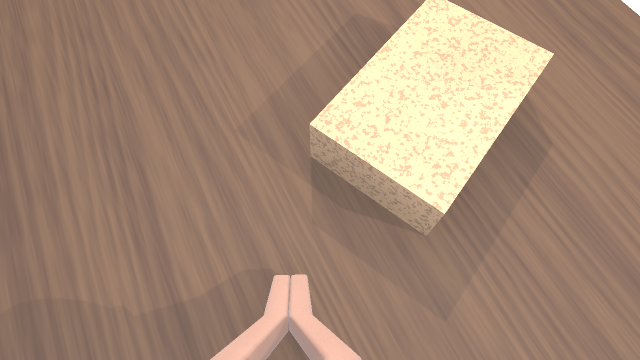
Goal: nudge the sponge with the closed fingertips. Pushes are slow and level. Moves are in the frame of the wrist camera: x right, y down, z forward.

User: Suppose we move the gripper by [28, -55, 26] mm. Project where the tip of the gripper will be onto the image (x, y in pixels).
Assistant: [354, 150]

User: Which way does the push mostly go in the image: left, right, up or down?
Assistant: up

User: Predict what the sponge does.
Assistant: It slides, and turns clockwise by about 5° (seen from above).

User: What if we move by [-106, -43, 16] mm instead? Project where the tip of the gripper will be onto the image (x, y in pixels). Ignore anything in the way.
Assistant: [50, 175]
